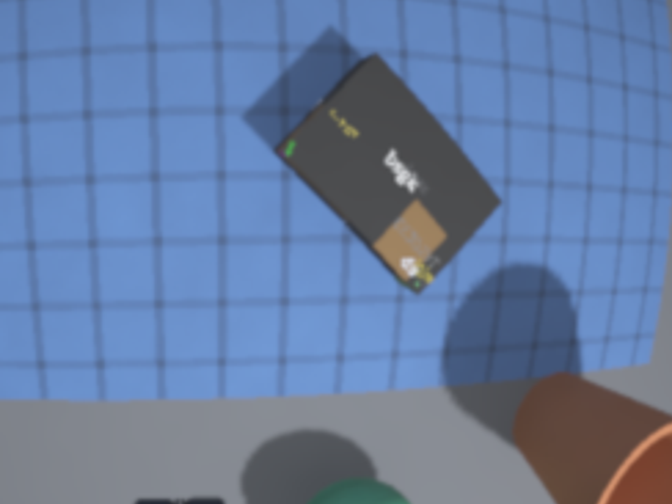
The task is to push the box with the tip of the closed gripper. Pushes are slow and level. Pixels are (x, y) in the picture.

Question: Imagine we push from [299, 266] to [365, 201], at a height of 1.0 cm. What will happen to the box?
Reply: It slides along with almost no turn.
